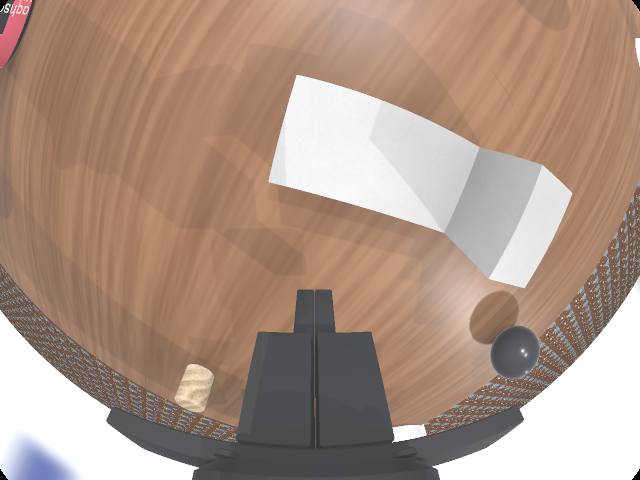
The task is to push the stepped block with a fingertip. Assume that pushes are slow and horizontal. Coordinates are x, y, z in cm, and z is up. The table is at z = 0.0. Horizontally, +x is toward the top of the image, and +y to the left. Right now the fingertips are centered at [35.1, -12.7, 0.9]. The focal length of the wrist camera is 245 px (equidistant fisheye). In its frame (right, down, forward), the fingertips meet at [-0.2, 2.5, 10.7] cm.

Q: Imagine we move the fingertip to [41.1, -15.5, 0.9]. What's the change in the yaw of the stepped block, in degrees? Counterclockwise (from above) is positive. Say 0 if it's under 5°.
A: -26

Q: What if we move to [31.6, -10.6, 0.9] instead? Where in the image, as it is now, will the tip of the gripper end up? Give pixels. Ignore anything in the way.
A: [276, 345]

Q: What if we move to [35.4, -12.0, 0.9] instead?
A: [298, 291]

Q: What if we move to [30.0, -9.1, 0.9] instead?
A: [255, 361]

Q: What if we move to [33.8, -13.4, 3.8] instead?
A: [333, 368]
